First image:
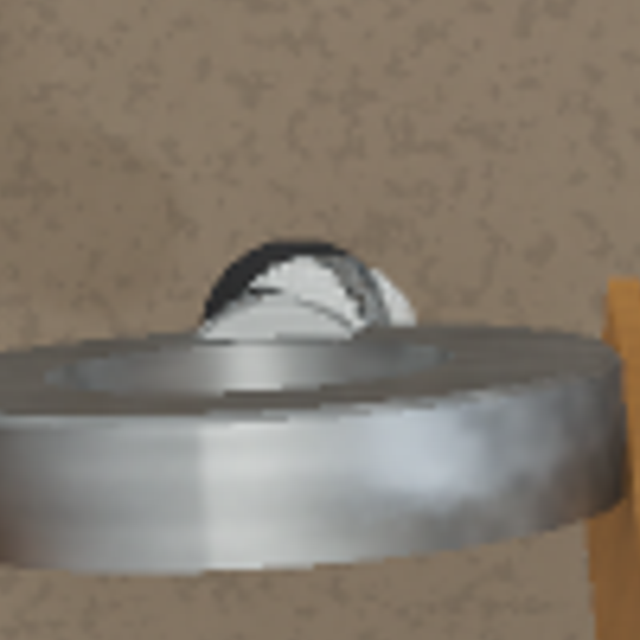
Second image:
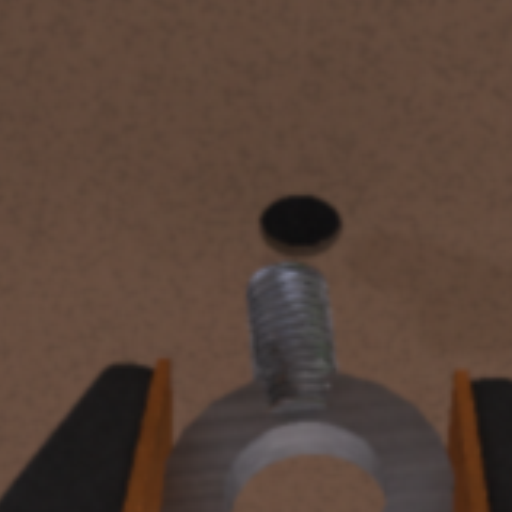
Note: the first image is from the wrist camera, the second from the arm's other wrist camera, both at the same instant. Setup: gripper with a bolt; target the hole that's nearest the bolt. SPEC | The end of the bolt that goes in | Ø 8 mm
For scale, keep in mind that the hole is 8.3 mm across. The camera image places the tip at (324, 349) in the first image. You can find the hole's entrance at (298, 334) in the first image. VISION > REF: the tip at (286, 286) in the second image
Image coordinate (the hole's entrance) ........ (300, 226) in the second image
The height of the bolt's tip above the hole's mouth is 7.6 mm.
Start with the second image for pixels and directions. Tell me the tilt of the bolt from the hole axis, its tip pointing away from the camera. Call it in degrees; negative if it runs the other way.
-6
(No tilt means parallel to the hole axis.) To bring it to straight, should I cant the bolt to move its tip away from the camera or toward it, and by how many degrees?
Tip away from the camera, 6°
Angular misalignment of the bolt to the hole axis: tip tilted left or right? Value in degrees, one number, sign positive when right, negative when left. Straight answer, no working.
-5
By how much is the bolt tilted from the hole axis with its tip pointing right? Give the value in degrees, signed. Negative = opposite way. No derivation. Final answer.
-5
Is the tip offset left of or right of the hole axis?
left
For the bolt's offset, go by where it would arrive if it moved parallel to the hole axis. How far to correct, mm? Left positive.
-1.2 mm
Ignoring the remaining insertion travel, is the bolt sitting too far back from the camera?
Yes.
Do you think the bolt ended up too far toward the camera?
No
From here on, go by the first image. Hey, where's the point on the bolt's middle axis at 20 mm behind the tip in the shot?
(269, 416)
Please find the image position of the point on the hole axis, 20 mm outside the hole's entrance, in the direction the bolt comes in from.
(287, 448)
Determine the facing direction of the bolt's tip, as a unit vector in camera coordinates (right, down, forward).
[0.09, -0.16, 0.98]
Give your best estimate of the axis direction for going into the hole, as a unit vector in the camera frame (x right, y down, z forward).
[0.01, -0.26, 0.96]
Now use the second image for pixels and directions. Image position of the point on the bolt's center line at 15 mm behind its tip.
(298, 411)
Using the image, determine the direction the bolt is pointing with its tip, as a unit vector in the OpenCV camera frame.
[-0.10, -0.82, 0.56]
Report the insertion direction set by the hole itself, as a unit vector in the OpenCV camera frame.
[-0.01, -0.76, 0.64]
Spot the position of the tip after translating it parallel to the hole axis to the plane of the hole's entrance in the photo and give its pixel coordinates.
(288, 234)
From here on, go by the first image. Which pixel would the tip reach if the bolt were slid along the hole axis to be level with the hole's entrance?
(327, 310)
